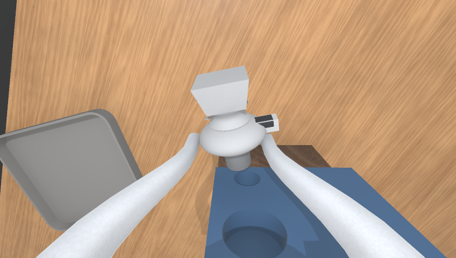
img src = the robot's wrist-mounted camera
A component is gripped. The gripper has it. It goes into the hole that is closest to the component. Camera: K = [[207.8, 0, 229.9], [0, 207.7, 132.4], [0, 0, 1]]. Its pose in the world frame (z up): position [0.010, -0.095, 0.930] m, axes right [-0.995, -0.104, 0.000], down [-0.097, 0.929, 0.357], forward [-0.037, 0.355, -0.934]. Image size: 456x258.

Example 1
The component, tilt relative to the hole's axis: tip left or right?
right

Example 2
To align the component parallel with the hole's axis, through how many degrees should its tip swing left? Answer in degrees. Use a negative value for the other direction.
10

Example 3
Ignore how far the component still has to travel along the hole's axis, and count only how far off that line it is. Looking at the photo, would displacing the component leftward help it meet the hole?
No

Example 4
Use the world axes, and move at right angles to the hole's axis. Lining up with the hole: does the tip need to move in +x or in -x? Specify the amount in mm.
5.6 mm -x

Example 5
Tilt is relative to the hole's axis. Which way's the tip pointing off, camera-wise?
Away from the camera.

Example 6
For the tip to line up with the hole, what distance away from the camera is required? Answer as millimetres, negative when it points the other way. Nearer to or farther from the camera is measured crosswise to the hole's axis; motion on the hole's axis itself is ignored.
0.6

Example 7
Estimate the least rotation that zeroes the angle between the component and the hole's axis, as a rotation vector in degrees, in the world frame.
[10, 1, -11]

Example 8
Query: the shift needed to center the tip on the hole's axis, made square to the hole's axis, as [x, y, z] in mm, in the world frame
[-5.6, -0.6, -0.2]
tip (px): (239, 163)
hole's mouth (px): (247, 178)
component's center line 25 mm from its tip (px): (231, 130)
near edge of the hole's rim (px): (247, 185)
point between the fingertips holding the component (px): (230, 137)
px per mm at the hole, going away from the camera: 0.8
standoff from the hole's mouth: 11.6 mm
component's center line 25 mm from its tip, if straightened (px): (239, 126)
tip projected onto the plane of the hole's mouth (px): (238, 178)
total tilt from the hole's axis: 15°
